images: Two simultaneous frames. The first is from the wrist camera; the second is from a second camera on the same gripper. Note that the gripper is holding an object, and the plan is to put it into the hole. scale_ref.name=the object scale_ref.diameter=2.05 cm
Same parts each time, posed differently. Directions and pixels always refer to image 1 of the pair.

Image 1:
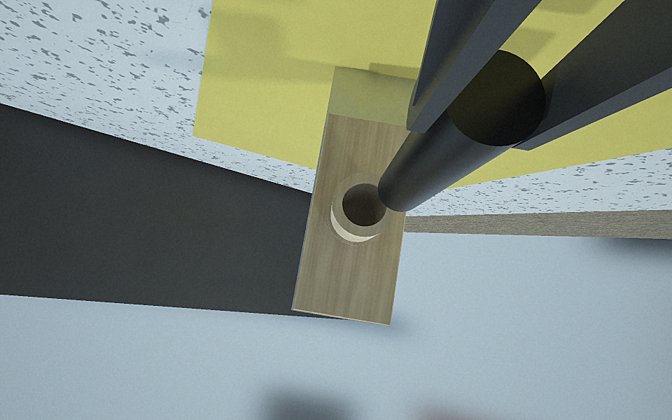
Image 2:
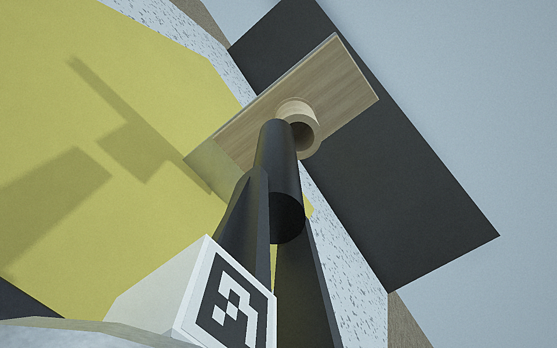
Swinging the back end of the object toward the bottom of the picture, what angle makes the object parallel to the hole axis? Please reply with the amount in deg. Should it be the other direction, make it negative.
0.0
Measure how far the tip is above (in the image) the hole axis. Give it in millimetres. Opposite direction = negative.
4.4
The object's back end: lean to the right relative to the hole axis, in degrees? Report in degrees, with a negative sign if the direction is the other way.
0.0
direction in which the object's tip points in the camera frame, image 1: [-0.03, 0.15, 0.99]

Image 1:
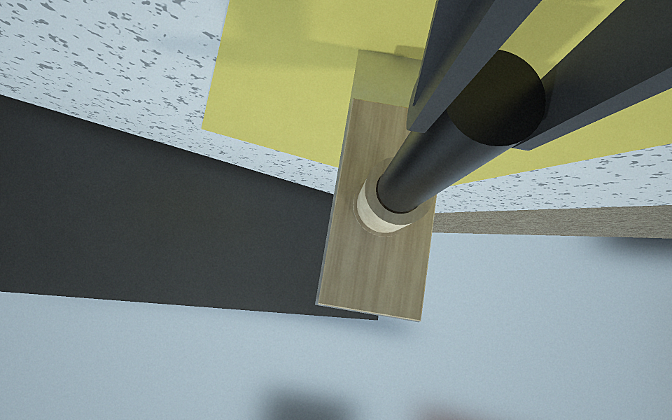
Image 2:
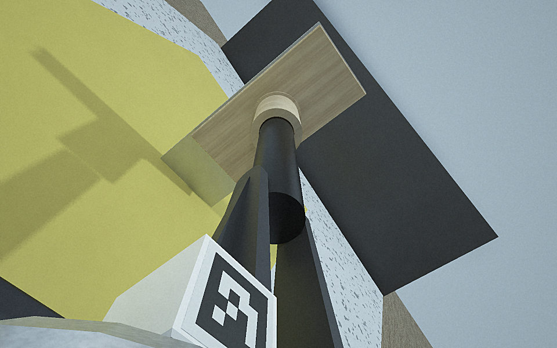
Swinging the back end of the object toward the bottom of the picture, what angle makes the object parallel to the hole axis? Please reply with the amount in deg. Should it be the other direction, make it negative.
0.0
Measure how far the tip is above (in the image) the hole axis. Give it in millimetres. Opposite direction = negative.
0.0
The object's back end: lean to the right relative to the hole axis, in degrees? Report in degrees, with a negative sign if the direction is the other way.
0.0
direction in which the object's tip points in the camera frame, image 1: [-0.03, 0.15, 0.99]

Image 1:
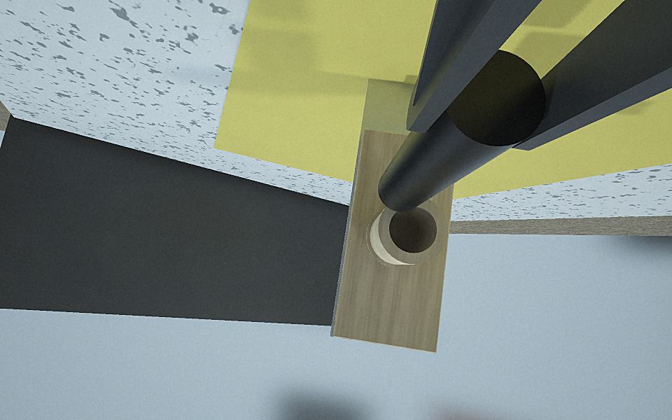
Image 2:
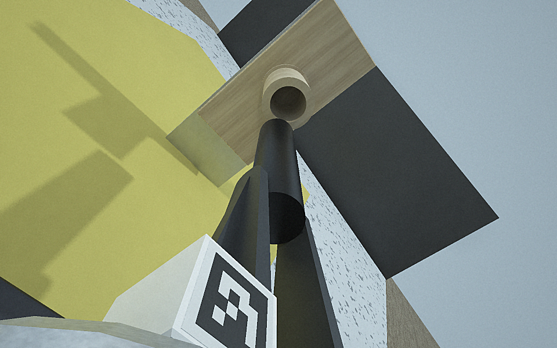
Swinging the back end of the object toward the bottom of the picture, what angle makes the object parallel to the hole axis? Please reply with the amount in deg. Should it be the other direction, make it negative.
-0.3
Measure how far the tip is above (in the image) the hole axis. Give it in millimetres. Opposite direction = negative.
17.2
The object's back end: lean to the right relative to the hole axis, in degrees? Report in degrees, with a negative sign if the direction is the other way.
1.8
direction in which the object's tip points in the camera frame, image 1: [-0.03, 0.15, 0.99]

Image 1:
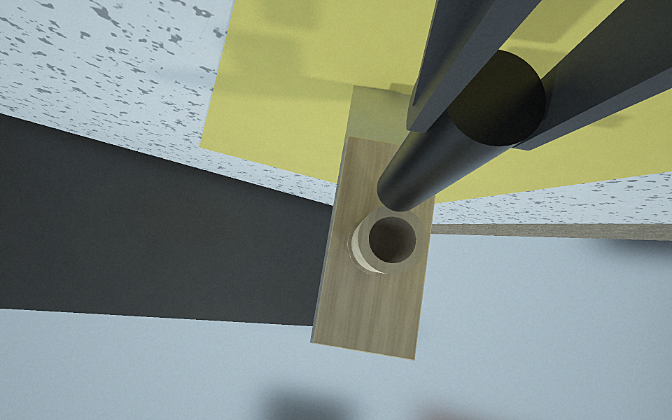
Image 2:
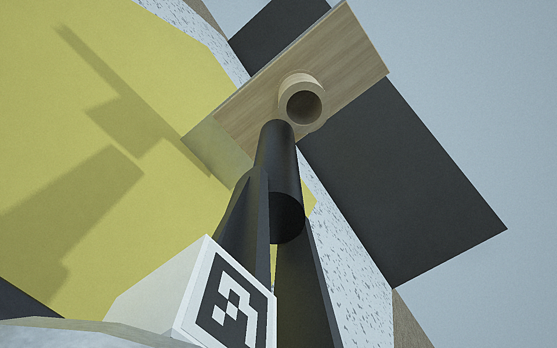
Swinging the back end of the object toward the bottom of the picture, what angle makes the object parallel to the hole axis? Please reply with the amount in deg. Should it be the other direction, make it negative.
0.0
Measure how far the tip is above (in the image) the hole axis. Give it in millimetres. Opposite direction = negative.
21.7
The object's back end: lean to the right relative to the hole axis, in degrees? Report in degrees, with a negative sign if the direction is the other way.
0.3
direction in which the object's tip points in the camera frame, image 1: [-0.03, 0.15, 0.99]
